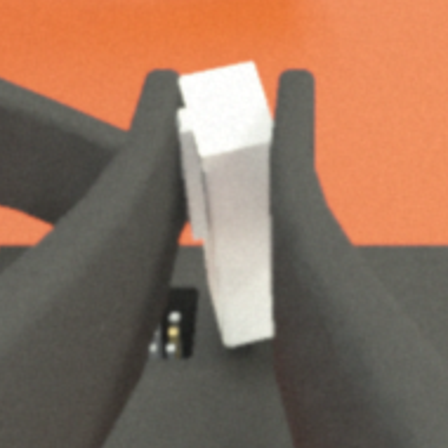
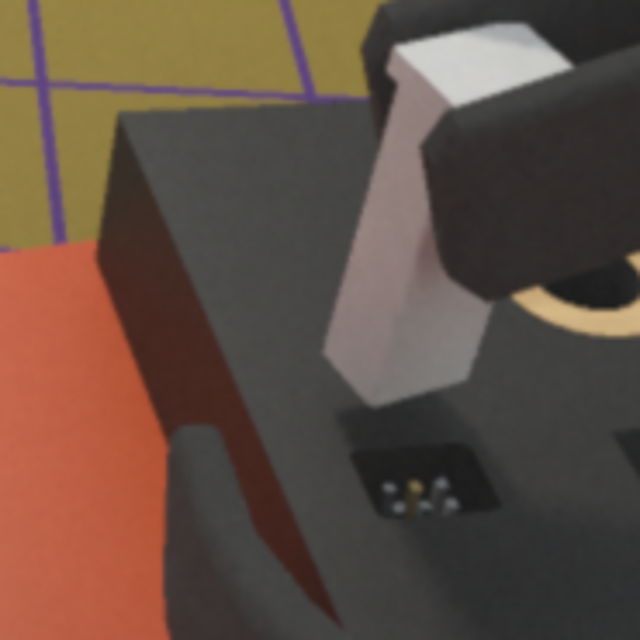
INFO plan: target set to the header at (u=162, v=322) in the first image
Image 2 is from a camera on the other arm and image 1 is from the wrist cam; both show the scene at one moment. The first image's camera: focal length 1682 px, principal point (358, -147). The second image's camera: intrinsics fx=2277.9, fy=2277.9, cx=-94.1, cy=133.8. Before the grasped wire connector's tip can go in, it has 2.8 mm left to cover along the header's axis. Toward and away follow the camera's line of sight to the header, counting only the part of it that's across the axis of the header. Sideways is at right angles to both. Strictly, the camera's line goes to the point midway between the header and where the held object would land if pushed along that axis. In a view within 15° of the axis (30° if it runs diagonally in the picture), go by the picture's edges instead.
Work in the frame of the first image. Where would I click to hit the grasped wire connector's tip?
(248, 306)

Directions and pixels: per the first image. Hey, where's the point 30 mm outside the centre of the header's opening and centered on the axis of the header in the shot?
(140, 103)

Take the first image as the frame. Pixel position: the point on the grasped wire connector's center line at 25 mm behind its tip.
(229, 127)

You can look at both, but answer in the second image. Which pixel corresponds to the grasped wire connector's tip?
(394, 366)

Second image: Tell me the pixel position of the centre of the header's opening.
(424, 480)

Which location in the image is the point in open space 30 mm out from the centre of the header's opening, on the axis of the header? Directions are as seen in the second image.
(521, 138)

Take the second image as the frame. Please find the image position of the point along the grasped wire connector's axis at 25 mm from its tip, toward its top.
(479, 93)

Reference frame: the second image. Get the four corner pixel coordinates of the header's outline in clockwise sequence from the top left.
(345, 451), (468, 441), (505, 509), (379, 520)

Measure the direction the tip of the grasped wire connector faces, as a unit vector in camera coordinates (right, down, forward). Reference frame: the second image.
[-0.10, 0.79, 0.60]

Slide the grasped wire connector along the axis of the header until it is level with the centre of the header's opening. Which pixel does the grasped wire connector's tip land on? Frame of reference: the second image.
(386, 395)

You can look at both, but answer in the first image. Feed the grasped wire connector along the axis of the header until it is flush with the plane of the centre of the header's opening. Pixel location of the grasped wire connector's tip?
(249, 325)

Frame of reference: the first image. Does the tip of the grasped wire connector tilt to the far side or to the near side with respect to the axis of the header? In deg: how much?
far side, 1°

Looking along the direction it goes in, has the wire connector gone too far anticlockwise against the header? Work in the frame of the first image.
Yes

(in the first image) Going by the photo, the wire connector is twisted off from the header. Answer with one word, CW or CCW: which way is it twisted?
CCW

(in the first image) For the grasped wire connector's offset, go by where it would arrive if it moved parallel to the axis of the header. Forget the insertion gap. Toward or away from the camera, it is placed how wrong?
Too much toward the camera

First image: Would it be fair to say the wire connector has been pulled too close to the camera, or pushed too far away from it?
pulled

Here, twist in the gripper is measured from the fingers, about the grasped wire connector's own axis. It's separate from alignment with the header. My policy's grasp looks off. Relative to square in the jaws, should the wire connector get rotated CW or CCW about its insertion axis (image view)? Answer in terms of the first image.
CW

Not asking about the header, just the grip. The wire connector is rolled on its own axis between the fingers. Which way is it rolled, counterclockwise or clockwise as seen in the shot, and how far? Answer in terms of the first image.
Counterclockwise, 15°

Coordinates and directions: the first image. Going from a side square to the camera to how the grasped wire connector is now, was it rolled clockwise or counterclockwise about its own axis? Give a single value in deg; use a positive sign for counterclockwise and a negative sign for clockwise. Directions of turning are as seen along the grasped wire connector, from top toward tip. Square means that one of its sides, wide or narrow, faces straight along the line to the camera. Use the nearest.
8

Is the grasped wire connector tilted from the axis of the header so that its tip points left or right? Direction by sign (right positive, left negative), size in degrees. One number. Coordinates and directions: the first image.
2

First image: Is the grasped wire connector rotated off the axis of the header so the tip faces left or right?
right

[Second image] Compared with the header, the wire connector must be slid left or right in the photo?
Right

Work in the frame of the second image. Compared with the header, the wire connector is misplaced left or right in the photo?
Left

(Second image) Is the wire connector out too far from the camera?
Yes

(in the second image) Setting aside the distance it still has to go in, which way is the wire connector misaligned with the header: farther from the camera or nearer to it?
Farther
